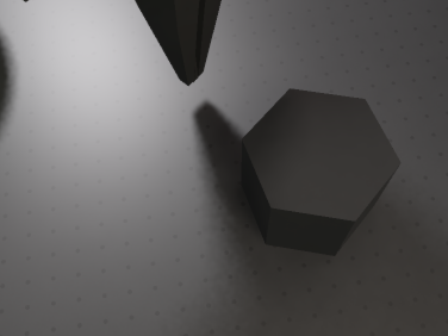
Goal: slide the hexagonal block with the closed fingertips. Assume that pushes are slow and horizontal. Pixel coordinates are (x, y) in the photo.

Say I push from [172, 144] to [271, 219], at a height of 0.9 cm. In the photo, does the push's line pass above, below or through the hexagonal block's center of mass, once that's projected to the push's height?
Below it

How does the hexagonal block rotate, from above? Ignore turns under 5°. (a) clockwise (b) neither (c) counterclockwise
c
